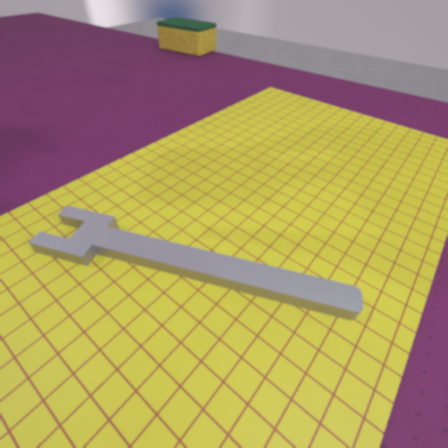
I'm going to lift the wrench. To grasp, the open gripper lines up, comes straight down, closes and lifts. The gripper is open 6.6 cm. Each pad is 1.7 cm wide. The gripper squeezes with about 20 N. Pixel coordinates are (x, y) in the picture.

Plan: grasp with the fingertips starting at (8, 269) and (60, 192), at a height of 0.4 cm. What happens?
A finger catches its edge, and pushes it aside.
